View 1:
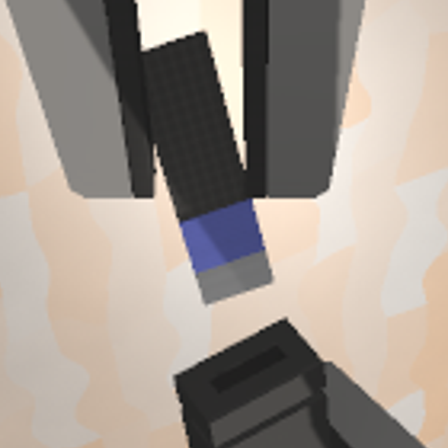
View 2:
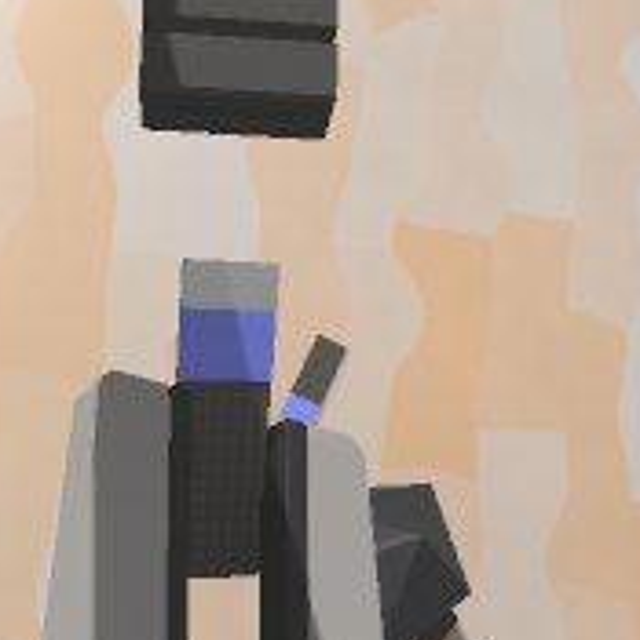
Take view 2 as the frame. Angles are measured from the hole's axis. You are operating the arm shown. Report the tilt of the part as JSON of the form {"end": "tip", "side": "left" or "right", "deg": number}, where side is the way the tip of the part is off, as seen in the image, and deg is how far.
{"end": "tip", "side": "right", "deg": 2}
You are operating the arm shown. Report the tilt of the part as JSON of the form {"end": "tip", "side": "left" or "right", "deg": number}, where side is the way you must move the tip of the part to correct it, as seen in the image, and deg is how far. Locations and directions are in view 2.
{"end": "tip", "side": "left", "deg": 2}
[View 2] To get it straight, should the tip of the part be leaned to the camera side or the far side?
Lean it 20° to the far side.
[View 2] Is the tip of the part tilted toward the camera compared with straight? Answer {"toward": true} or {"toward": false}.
{"toward": true}
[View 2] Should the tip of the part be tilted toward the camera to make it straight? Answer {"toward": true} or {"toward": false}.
{"toward": false}
